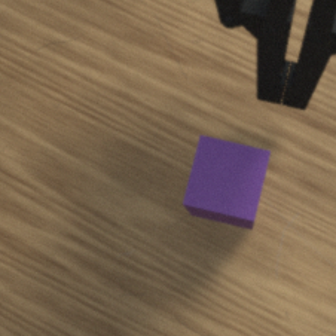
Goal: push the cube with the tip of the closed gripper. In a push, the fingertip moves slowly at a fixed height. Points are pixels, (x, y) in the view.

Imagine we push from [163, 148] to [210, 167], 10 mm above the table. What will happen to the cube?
It slides, and turns clockwise by about 15° (seen from above).
